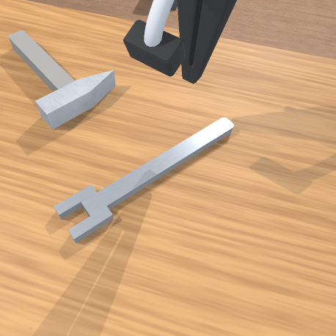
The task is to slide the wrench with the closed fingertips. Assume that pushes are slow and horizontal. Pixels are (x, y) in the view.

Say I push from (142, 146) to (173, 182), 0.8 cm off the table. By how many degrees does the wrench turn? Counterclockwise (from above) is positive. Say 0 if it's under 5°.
-24
